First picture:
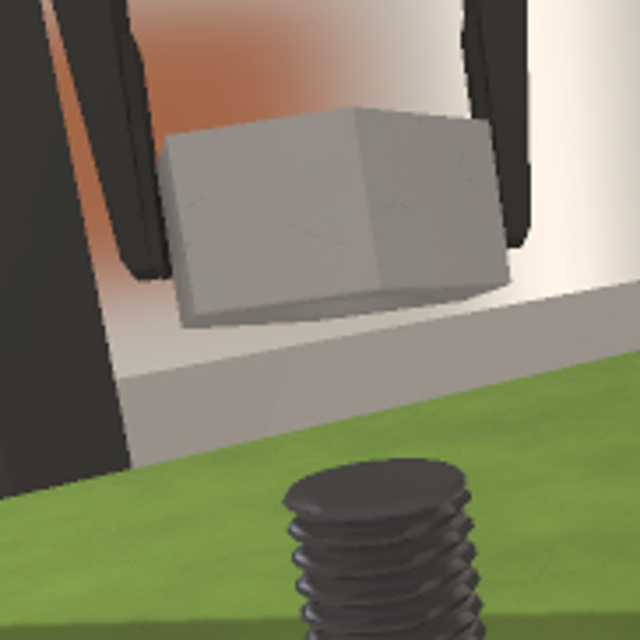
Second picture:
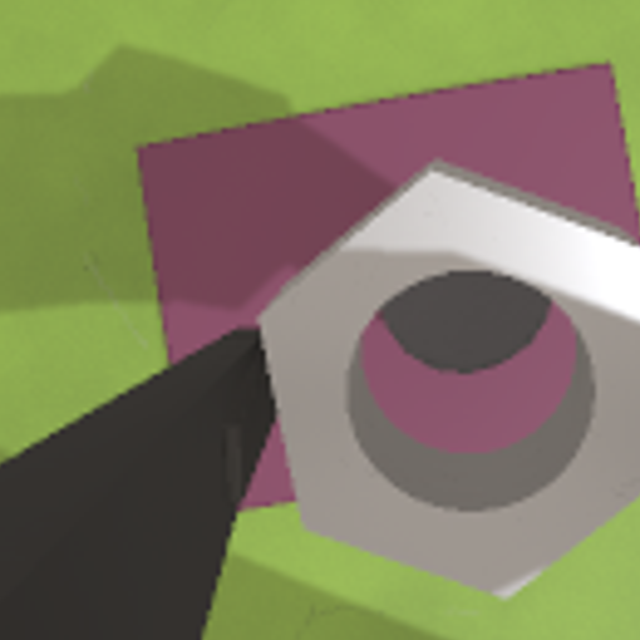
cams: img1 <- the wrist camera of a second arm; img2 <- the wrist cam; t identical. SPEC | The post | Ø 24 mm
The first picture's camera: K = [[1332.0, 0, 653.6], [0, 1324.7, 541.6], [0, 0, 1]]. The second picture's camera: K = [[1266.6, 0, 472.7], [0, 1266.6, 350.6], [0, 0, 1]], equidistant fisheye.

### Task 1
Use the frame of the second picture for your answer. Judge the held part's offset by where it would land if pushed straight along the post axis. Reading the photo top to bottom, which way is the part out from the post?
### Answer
Toward the bottom
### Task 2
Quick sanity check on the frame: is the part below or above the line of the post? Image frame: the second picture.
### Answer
Below
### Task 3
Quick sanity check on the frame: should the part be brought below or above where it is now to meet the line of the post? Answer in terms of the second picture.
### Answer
Above
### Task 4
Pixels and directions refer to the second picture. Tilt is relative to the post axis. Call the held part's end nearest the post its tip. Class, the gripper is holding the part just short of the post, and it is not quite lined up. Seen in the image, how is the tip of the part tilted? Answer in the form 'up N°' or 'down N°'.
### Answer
up 12°
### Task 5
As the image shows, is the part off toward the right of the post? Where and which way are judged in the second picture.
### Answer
Yes
